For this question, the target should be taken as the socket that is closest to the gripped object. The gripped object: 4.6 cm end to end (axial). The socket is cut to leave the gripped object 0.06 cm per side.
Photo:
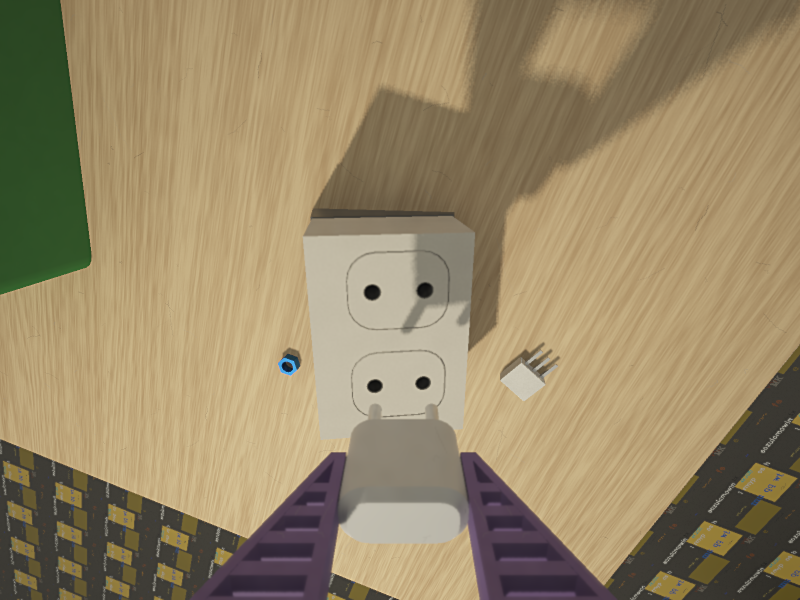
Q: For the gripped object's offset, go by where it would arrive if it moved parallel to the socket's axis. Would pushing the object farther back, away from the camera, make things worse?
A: No
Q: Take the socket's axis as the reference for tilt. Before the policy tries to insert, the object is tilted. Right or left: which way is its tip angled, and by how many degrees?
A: Right, 7 degrees
